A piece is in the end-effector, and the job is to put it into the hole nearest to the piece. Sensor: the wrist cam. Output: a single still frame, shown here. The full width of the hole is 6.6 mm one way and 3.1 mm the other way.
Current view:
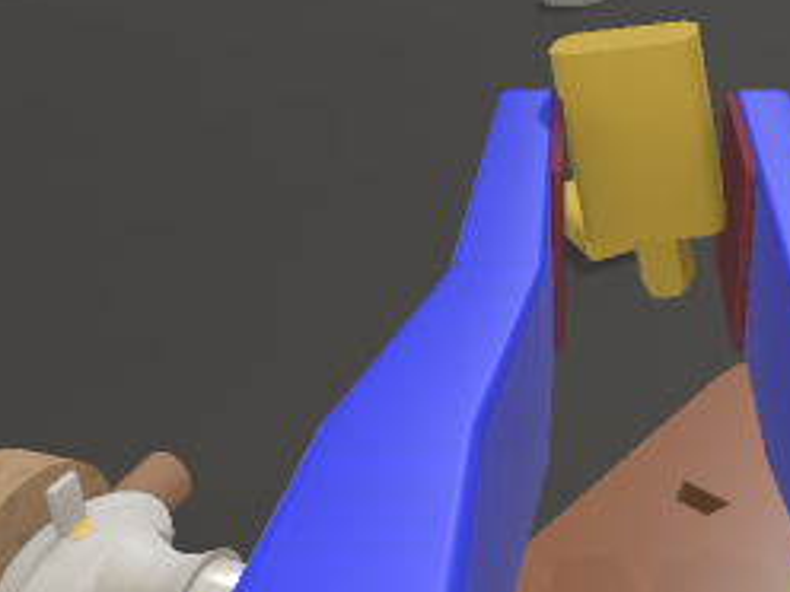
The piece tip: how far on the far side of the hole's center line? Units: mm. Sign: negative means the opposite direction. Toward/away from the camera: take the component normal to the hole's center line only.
2.7
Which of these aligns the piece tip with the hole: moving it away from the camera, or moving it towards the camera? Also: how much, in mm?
towards, 2.7 mm
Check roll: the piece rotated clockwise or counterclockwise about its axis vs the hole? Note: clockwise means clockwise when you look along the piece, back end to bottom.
counterclockwise
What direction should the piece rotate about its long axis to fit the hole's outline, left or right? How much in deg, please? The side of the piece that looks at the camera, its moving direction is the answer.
left, 30.5 degrees
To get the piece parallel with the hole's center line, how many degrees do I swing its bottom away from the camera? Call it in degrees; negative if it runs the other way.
-0.4
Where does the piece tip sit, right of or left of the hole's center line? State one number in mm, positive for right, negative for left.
-1.9
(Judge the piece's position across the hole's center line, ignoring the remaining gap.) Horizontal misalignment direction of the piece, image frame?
left
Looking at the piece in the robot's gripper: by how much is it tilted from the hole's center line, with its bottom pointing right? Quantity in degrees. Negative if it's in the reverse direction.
5.4
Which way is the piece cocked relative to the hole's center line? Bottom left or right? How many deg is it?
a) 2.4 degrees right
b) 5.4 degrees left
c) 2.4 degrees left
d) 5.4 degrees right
d
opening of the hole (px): [698, 499]
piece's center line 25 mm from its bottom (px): [631, 81]
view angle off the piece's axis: 59.5 degrees
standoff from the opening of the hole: 25.1 mm
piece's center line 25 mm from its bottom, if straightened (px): [653, 79]
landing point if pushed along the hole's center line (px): [681, 483]
